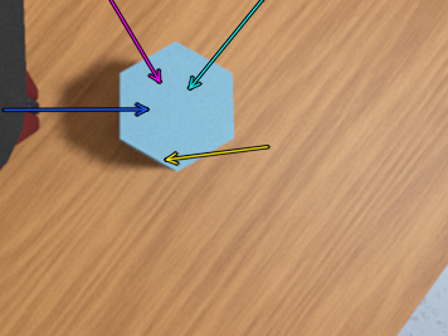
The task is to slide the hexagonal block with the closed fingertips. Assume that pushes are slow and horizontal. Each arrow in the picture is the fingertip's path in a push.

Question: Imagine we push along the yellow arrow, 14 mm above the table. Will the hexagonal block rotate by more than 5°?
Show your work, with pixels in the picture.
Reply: The push goes from (268, 146) to (166, 159).
In the picture, it goes mostly left.
The center of mass is at (171, 111).
The push's line passes below the center of mass.
Pushing left, below the center of mass, turns it clockwise.
Answer: Yes
